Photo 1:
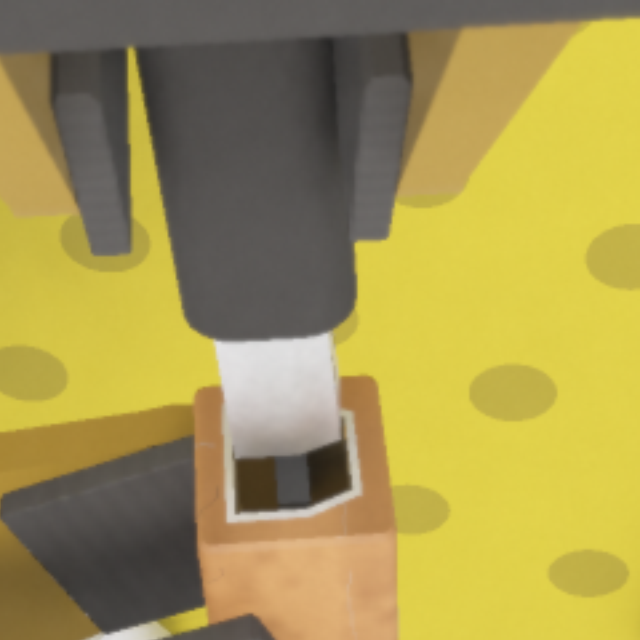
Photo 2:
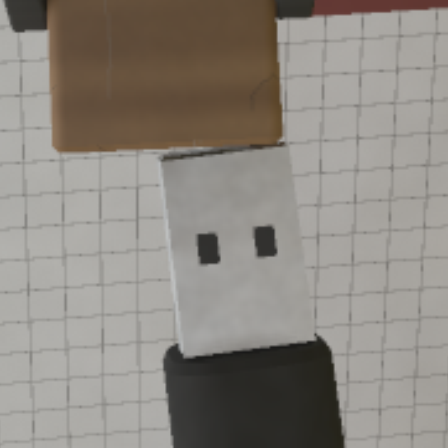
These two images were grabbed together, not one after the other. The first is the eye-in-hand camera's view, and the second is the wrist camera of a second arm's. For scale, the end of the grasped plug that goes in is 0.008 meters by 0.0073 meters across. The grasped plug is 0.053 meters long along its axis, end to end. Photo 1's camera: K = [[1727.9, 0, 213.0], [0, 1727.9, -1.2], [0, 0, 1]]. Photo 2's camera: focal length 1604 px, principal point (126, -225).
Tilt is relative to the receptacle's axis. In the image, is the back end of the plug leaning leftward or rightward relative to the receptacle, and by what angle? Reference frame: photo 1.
Leftward, 2.8°
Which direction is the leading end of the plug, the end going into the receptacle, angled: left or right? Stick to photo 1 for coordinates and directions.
right
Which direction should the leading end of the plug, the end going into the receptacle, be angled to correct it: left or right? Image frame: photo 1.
left
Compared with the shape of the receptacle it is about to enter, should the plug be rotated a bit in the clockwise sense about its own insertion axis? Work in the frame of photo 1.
No
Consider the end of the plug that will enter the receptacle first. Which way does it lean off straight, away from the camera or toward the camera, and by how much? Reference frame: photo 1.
Toward the camera, 4.2°
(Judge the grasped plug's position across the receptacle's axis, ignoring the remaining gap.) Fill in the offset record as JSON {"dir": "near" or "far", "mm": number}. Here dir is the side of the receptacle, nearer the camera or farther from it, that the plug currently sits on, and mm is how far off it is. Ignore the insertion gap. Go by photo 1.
{"dir": "far", "mm": 3.2}
